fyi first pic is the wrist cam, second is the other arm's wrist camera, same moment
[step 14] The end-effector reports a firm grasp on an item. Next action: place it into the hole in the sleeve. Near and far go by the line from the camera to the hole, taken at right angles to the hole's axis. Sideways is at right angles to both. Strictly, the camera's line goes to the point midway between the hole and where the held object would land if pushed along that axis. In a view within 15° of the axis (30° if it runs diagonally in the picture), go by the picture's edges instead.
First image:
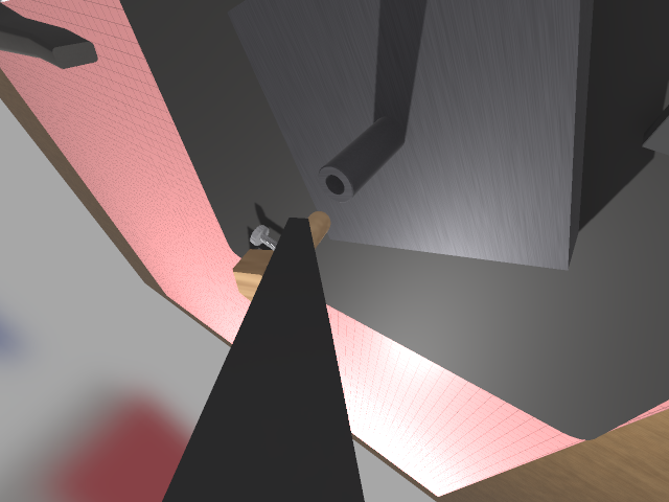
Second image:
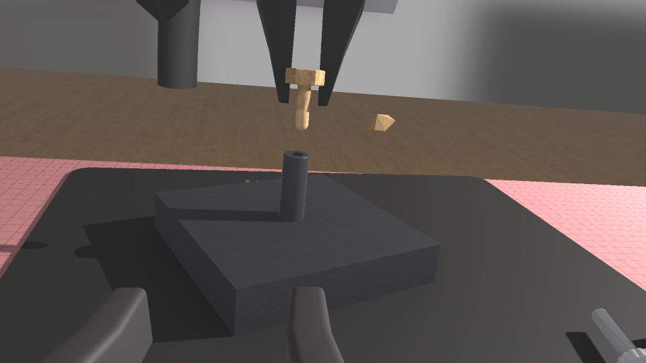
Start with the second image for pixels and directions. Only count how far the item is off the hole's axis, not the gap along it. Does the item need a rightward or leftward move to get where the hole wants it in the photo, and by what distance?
Leftward, 1.6 mm
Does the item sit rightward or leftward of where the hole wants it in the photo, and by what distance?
Rightward, 1.6 mm
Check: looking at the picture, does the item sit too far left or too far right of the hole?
Too far right
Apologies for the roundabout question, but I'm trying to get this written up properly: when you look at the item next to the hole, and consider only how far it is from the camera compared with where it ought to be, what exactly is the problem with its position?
It's too far from the camera
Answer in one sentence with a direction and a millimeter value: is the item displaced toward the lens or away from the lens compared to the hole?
It is displaced 4.8 mm away from the lens.
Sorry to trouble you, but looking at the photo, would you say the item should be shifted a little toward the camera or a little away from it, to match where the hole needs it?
toward
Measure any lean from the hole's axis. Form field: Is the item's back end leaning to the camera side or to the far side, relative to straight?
The back end leans 8° to the far side.
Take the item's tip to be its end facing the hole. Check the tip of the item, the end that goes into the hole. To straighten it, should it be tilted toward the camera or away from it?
Away from it
